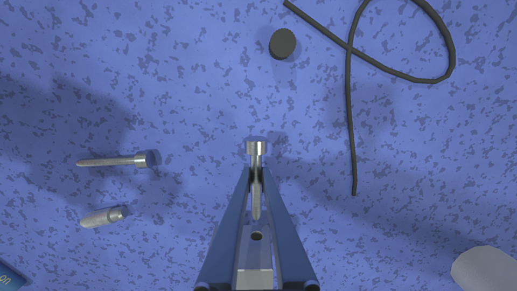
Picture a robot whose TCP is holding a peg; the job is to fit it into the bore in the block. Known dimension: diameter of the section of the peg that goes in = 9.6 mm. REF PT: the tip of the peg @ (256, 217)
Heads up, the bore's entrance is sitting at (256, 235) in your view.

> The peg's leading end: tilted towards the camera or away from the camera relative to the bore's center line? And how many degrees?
0°
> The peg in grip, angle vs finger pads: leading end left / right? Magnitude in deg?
0°
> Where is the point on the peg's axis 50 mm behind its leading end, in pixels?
(256, 167)
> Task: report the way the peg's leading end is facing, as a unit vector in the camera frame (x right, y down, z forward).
[0.00, 0.96, 0.29]
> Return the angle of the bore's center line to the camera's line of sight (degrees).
48°
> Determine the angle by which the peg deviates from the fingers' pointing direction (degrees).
90°
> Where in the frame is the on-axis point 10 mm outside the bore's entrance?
(256, 226)
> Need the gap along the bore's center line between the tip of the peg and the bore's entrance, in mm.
21 mm
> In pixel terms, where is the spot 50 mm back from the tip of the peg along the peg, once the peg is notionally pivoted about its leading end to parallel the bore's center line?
(256, 167)
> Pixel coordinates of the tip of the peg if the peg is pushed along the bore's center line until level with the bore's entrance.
(256, 236)
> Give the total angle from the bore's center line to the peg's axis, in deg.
0°
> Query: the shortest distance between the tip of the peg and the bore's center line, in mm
1 mm
